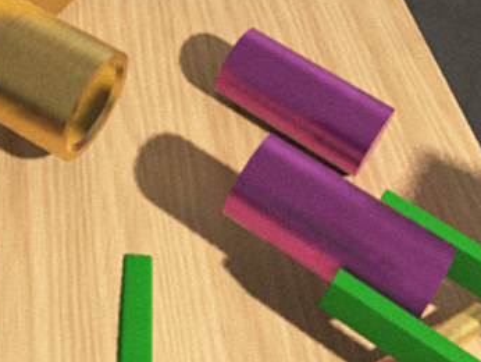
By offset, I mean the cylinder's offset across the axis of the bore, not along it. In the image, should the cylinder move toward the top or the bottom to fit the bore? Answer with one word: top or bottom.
bottom
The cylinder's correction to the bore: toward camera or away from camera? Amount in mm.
Toward camera, 3.3 mm.
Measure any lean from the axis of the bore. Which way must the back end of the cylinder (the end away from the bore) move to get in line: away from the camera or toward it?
Away from the camera
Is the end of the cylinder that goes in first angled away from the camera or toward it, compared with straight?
away
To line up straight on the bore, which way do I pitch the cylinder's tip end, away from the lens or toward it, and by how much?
Toward the lens, 3°
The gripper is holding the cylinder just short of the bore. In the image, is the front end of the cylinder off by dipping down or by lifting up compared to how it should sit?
up
